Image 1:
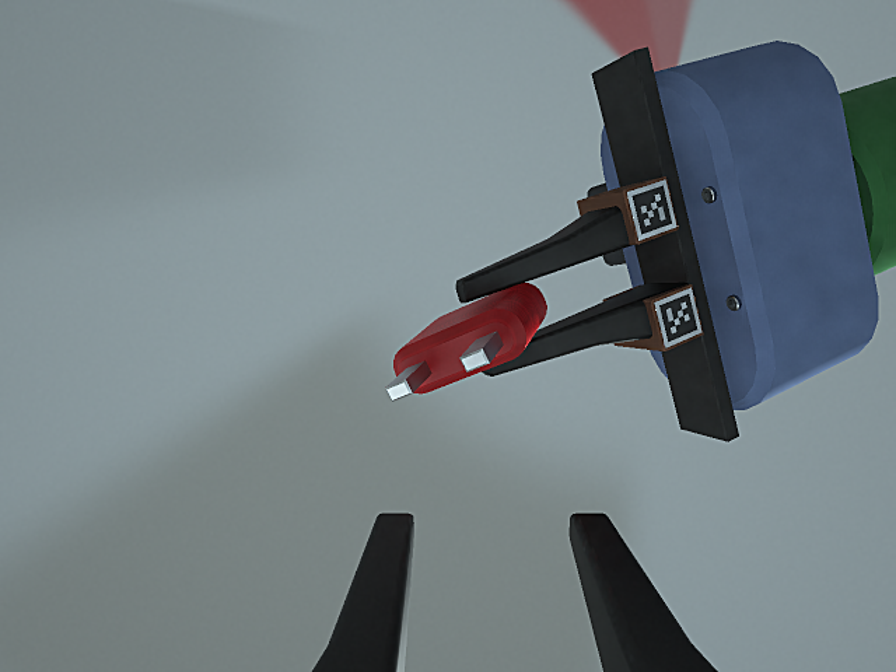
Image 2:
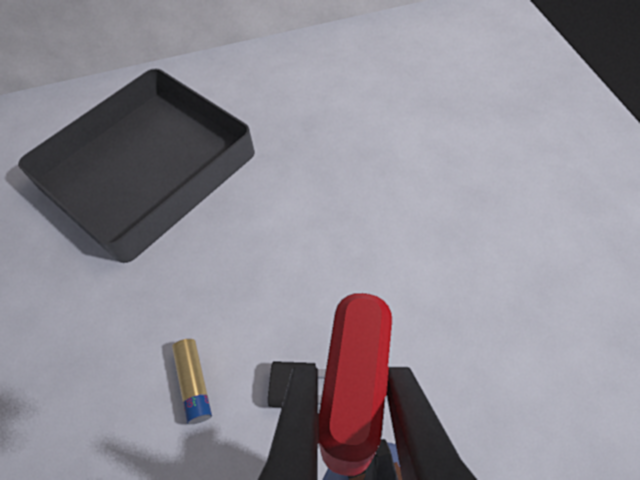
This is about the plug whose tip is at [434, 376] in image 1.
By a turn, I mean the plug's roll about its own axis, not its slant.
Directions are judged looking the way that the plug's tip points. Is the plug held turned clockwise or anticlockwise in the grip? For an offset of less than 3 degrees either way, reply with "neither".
Clockwise

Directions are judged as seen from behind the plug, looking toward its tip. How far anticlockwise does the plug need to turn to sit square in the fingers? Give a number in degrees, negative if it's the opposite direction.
9
